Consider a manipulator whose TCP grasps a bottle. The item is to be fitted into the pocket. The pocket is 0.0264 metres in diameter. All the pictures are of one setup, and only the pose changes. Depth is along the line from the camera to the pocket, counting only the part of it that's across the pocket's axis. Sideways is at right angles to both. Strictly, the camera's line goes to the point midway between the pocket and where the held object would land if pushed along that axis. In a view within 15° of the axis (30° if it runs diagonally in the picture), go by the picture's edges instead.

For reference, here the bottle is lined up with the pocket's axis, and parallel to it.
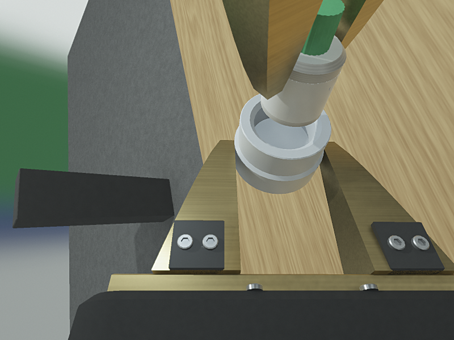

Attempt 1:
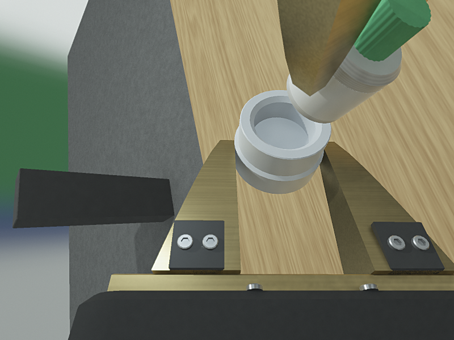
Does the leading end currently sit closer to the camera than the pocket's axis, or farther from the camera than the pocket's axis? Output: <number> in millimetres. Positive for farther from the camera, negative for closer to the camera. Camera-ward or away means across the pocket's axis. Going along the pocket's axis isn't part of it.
-1.1
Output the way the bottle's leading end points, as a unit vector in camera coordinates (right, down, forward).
[-0.25, 0.26, 0.93]

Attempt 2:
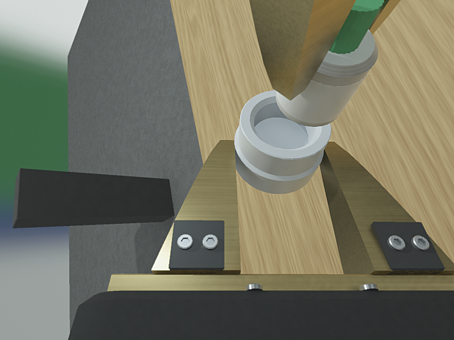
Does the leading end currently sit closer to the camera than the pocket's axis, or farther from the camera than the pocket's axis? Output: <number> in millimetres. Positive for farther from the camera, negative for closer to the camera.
-3.4
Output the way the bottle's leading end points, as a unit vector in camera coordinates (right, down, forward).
[-0.03, 0.41, 0.91]

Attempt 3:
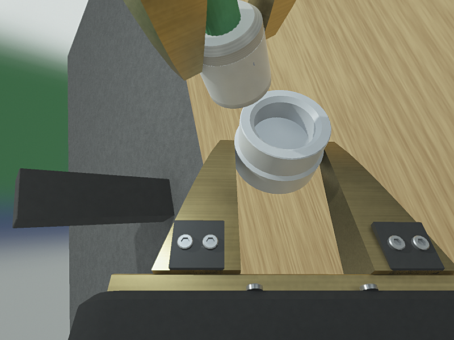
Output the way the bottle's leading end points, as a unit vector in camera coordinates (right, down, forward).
[0.25, 0.44, 0.86]

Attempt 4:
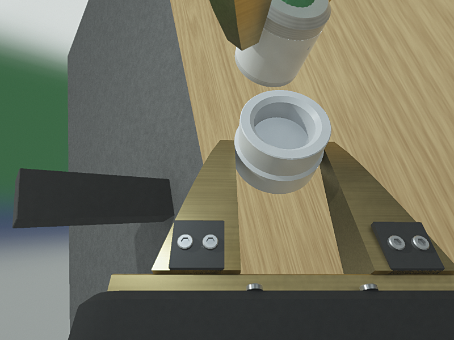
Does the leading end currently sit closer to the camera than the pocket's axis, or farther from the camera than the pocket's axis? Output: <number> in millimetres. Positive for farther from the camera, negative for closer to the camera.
4.9
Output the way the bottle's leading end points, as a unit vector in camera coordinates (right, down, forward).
[-0.17, 0.39, 0.91]

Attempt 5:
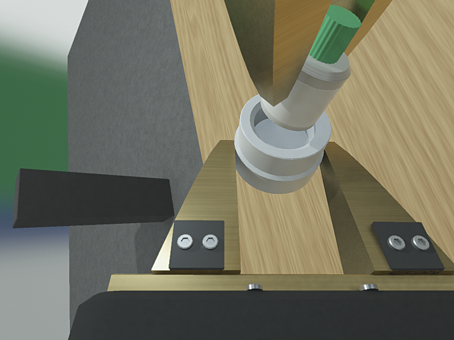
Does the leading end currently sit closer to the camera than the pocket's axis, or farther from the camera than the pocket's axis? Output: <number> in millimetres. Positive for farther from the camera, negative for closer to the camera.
0.5
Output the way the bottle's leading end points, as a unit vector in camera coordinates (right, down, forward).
[-0.24, 0.54, 0.80]

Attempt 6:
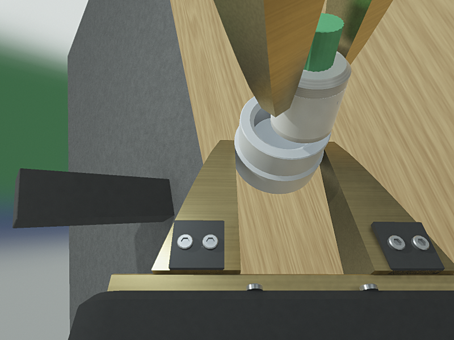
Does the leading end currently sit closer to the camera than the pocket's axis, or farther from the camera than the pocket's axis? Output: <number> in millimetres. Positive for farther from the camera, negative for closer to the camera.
-3.7
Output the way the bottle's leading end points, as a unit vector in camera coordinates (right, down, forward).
[0.05, 0.61, 0.79]

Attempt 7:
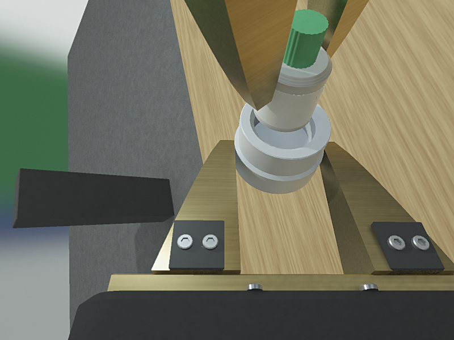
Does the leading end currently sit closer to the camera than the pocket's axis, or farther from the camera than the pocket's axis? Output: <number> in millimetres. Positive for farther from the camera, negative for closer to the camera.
1.4
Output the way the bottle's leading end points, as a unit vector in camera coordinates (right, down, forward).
[-0.02, 0.48, 0.88]
